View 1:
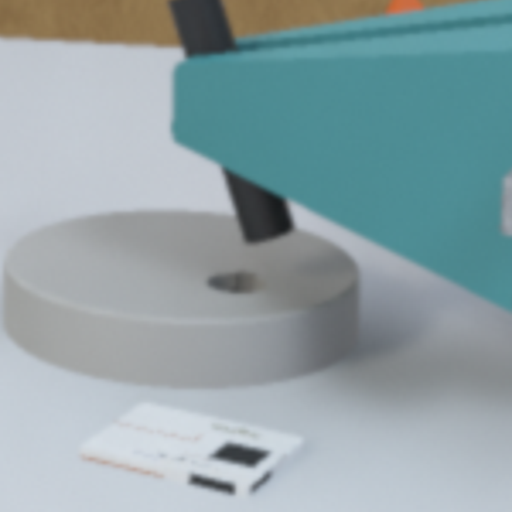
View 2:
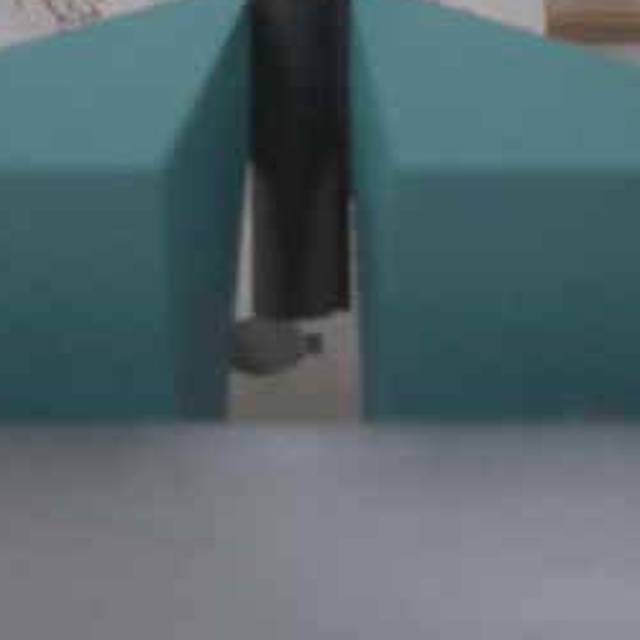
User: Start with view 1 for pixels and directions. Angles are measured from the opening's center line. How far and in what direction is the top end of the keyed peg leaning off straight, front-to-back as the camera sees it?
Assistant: 6° away from the camera
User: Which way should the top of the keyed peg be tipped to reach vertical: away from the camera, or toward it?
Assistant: toward
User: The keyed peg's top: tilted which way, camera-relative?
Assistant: Away from the camera.
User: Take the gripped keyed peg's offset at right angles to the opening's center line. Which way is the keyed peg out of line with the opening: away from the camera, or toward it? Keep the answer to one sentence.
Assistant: It is out of line away from the camera.
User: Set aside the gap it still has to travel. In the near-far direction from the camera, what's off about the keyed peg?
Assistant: It's too far from the camera.
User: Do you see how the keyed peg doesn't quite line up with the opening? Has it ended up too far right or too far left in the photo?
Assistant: It's ended up too far right.
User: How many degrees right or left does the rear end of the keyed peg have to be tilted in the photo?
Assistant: 20° right.
